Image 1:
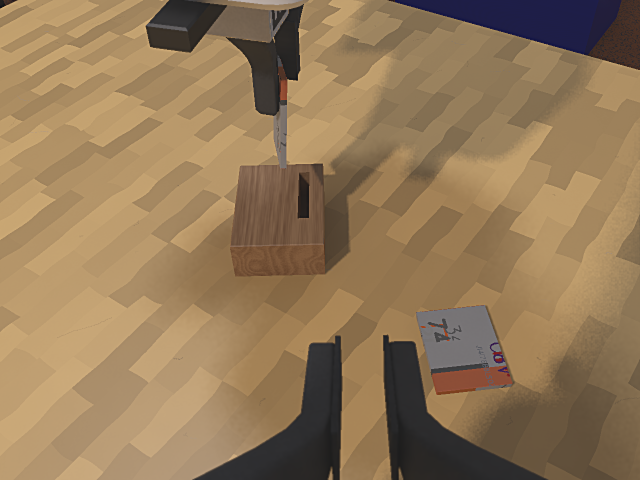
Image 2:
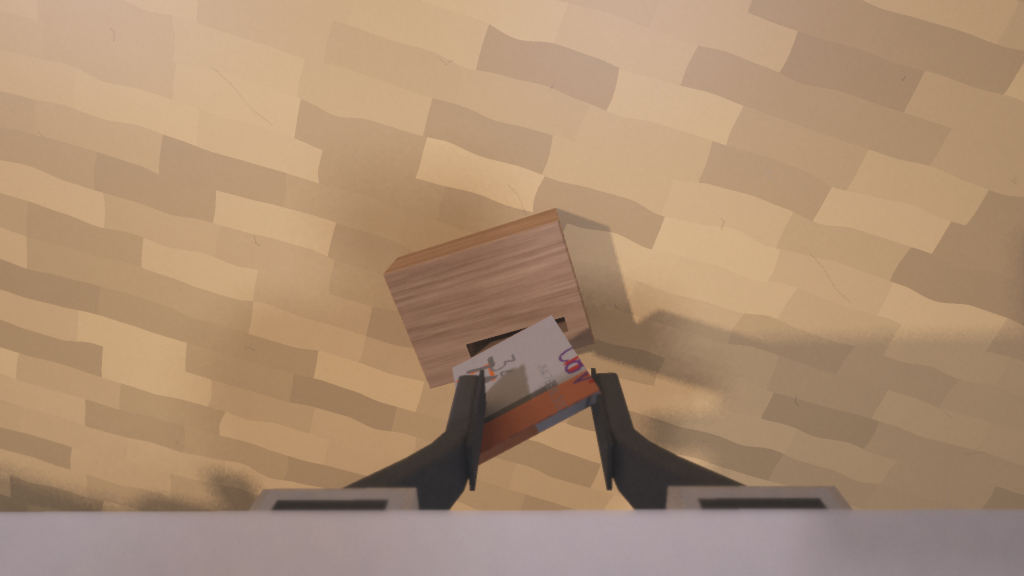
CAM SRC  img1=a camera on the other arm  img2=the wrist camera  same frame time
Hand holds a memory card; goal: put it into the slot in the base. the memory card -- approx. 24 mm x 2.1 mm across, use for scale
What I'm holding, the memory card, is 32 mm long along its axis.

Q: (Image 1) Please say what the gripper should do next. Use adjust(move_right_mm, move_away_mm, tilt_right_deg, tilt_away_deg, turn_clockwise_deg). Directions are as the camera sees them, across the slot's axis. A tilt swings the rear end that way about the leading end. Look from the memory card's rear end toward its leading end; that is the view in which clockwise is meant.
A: adjust(7.6, -0.7, -5, -11, 9)

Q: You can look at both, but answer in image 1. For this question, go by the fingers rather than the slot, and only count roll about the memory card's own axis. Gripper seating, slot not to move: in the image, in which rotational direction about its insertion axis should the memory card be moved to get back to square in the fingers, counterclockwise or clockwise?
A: Clockwise

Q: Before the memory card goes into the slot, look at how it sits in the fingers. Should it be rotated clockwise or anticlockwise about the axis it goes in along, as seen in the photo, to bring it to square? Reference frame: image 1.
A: It should be rotated clockwise.
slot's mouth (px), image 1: [303, 194]
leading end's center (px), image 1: [279, 153]
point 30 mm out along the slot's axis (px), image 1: [299, 129]
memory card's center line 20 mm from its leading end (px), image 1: [279, 100]
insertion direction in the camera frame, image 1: [0.03, 0.70, 0.71]
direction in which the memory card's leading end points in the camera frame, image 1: [-0.04, 0.83, 0.56]
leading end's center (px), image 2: [503, 344]
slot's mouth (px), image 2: [516, 338]
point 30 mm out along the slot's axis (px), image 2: [512, 399]
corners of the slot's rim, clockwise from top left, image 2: [465, 344], [564, 316], [568, 331], [471, 358]
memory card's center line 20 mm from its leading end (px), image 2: [521, 392]
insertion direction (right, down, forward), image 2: [0.05, -0.33, 0.94]
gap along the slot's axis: 19.9 mm
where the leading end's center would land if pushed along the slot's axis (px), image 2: [507, 311]
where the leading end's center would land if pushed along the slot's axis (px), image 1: [283, 194]
